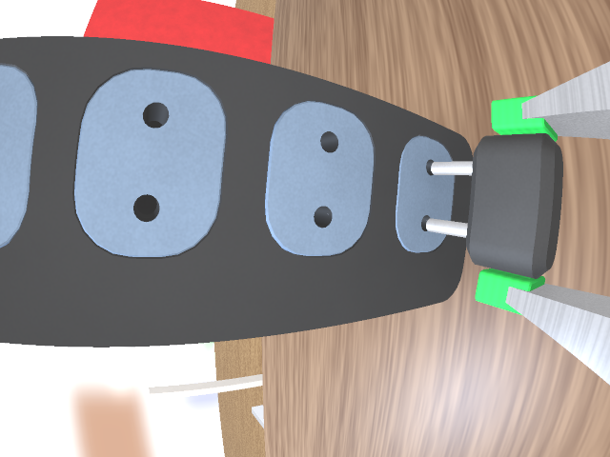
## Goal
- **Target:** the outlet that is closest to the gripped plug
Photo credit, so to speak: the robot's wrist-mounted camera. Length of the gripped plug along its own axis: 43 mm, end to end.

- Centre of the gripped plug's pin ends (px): (431, 196)
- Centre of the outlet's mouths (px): (428, 195)
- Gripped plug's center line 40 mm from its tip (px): (546, 206)
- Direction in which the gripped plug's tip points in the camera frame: [-0.49, -0.13, 0.86]
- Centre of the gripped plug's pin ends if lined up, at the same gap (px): (431, 195)
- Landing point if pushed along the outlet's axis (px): (429, 196)
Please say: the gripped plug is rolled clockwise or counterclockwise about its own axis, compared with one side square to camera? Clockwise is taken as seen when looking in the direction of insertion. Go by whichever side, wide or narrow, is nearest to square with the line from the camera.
Clockwise
